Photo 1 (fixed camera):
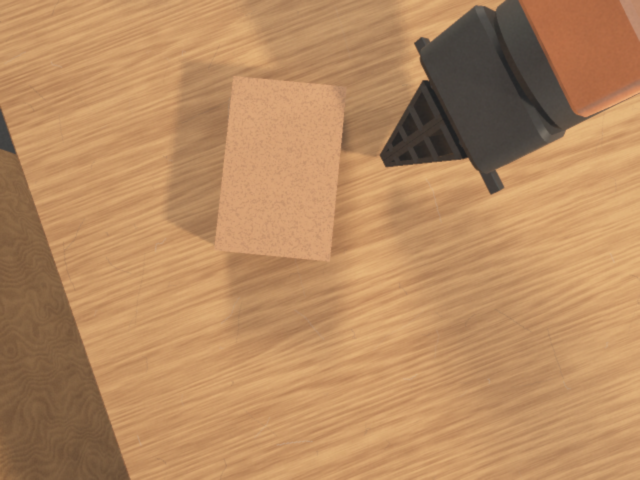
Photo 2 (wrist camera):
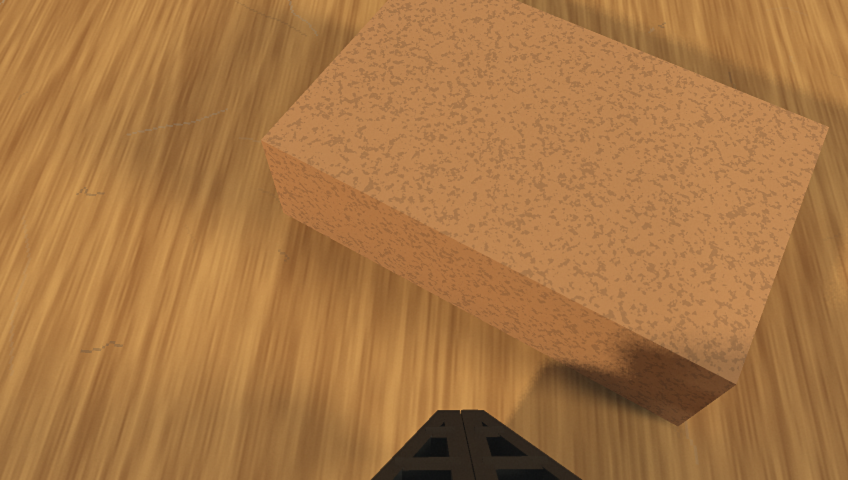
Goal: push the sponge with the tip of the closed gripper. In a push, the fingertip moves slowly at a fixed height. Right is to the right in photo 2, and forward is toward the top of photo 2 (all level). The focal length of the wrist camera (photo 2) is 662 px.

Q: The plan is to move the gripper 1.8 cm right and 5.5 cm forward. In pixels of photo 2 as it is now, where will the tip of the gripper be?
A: (526, 209)

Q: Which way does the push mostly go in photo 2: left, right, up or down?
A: up

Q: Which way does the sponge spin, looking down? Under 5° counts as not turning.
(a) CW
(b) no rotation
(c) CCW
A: b

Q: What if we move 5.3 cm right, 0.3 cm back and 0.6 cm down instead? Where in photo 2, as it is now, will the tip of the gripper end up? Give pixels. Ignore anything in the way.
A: (716, 469)

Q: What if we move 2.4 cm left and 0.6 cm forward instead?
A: (342, 414)

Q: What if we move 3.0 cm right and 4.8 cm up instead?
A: (705, 364)

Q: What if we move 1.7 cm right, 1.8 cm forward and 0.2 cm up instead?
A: (538, 356)
